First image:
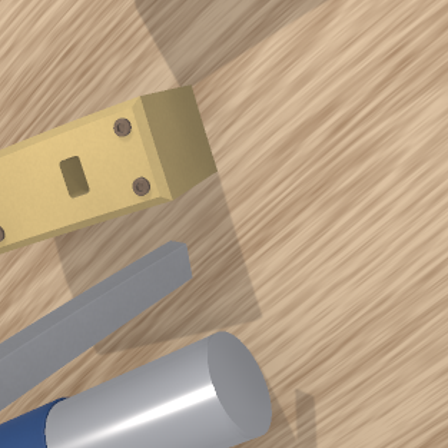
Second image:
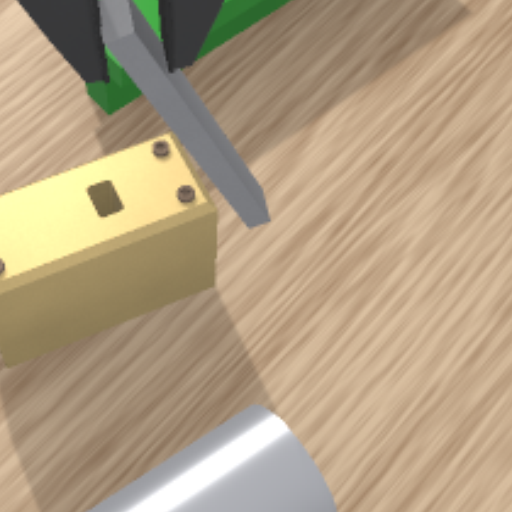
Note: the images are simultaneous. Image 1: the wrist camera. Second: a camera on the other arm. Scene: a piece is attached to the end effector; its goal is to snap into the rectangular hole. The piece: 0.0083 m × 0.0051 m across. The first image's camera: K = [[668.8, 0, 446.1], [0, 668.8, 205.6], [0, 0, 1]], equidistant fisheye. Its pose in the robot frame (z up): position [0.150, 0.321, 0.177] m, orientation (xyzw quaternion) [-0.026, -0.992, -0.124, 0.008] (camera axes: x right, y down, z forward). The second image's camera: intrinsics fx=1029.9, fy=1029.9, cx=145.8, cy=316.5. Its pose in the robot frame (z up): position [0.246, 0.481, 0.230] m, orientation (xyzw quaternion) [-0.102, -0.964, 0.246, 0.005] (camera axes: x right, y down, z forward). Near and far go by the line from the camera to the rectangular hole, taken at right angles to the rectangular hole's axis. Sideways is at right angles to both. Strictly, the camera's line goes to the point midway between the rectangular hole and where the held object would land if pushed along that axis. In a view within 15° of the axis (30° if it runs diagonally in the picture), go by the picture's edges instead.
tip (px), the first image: (180, 259)
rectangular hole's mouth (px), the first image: (74, 177)
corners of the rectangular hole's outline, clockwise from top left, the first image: (58, 161), (78, 154), (90, 192), (70, 199)
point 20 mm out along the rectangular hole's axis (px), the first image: (29, 196)
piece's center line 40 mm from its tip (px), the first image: (41, 348)
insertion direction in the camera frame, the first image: [-0.02, -0.24, 0.97]
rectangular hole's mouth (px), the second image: (104, 198)
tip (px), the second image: (255, 208)
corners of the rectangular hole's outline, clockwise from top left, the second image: (84, 187), (109, 178), (125, 209), (100, 218)
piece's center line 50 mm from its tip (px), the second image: (172, 94)
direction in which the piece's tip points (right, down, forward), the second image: [0.38, 0.29, 0.88]
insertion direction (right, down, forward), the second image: [0.04, 0.48, 0.88]
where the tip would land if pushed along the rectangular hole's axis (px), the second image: (252, 237)
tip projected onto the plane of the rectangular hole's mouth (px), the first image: (197, 243)
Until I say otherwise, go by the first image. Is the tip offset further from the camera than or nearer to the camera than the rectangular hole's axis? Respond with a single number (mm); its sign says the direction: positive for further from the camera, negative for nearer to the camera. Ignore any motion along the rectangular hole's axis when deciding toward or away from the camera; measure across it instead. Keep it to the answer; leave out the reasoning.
-20.0
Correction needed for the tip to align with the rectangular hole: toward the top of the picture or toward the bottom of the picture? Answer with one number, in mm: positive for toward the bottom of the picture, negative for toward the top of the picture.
-28.6
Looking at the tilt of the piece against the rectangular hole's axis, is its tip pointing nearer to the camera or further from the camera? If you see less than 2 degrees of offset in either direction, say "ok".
nearer
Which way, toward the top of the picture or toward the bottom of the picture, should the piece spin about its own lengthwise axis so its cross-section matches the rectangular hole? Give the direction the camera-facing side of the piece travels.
up
